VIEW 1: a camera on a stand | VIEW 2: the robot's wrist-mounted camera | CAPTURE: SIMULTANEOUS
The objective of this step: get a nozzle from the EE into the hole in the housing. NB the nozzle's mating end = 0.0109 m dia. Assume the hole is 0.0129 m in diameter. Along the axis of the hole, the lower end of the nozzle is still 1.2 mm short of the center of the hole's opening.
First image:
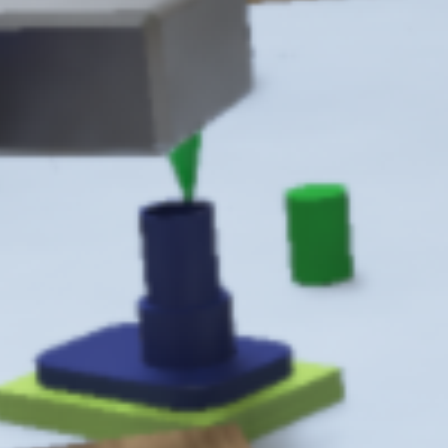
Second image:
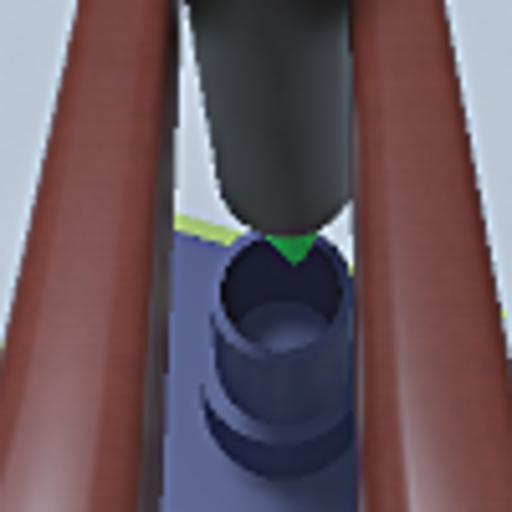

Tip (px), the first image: (189, 197)
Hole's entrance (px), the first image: (175, 208)
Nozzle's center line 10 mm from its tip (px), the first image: (183, 150)
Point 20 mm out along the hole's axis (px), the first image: (167, 111)
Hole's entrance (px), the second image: (281, 291)
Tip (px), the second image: (295, 253)
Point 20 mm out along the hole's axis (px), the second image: (278, 206)
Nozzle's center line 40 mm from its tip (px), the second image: (275, 64)
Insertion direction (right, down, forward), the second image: [0.00, 0.61, 0.80]
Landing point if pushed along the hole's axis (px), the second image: (295, 257)
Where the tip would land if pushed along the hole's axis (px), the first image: (189, 203)
